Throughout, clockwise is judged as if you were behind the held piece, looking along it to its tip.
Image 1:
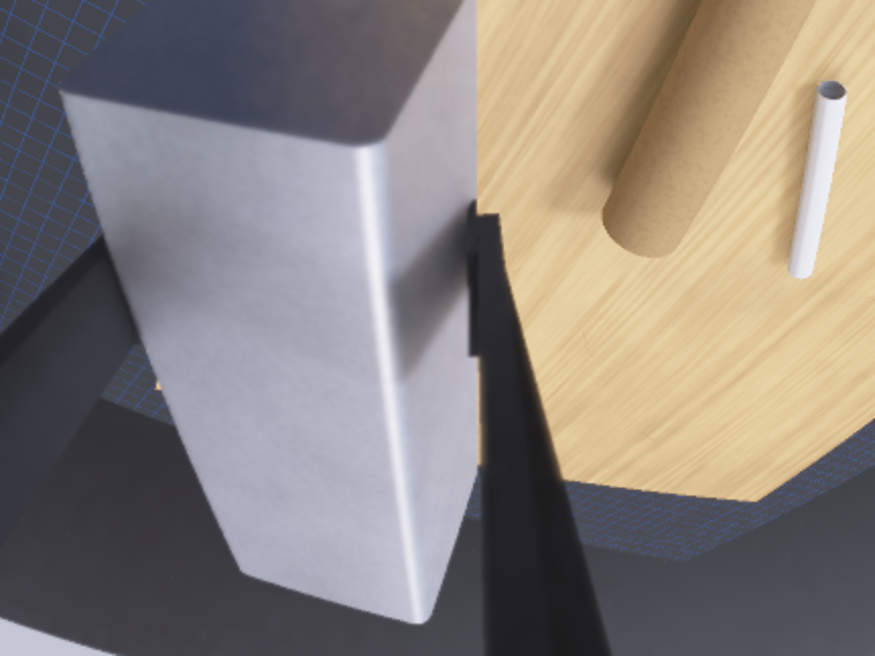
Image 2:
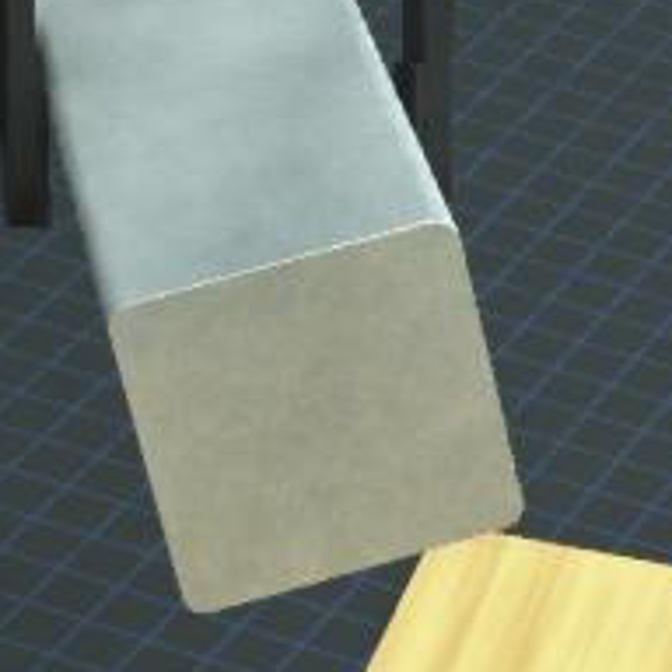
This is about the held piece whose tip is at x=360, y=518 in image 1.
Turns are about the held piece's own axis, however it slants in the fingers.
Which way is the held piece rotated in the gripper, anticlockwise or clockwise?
clockwise

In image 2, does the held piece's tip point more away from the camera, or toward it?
toward

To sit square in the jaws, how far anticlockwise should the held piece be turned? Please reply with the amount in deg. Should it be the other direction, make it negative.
15

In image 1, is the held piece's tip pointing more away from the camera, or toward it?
away
